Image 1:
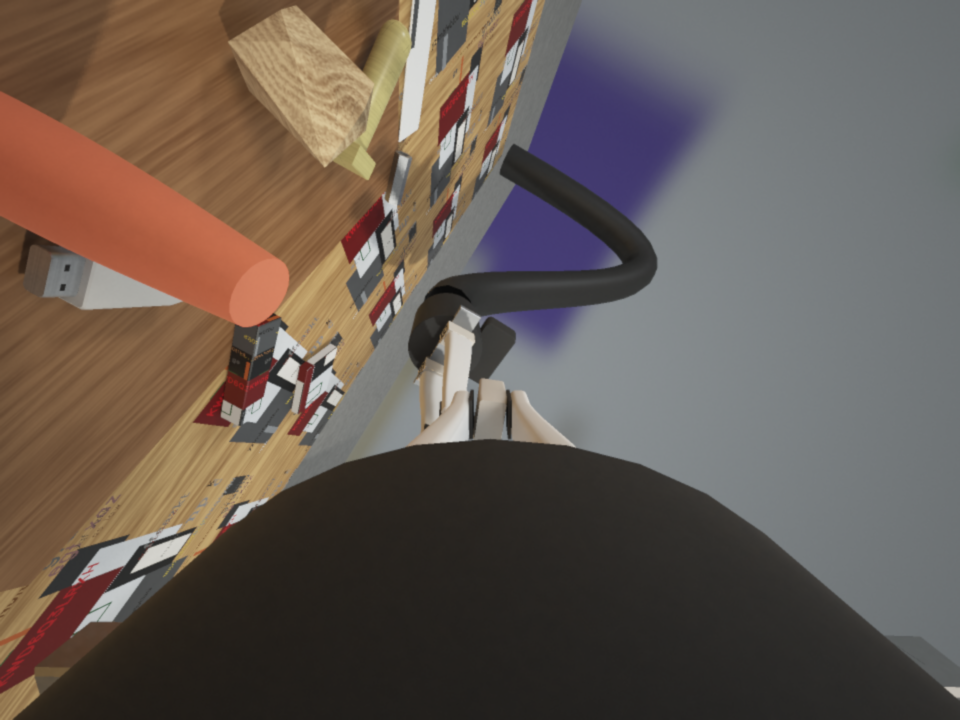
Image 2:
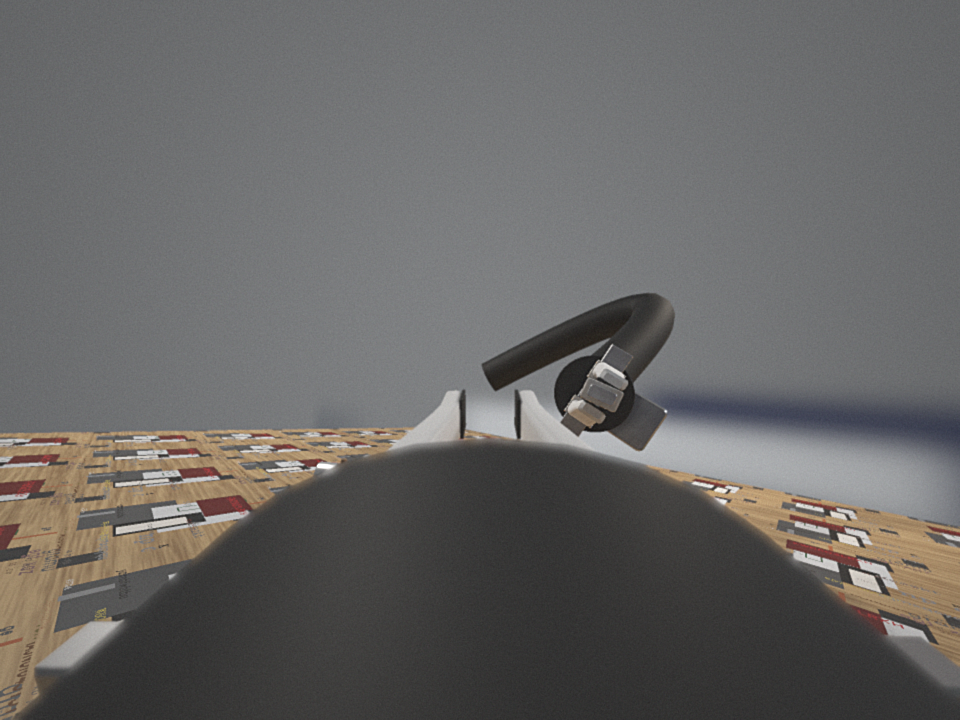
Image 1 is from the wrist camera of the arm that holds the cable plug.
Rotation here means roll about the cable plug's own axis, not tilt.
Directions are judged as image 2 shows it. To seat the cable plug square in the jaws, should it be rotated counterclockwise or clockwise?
clockwise
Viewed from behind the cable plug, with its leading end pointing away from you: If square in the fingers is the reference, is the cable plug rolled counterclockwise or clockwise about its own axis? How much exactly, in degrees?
8° clockwise
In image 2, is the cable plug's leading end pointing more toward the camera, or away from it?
toward
